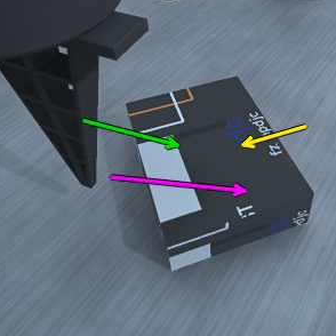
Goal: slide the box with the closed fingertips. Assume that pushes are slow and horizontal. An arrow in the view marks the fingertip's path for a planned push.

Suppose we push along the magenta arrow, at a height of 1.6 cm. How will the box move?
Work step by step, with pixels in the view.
The push goes from (111, 177) to (244, 190).
In the view, it goes mostly right.
The center of mass is at (209, 158).
The push's line passes below the center of mass.
Pushing right, below the center of mass, turns it counterclockwise.
Answer: It slides, and turns counterclockwise by about 40° (seen from above).
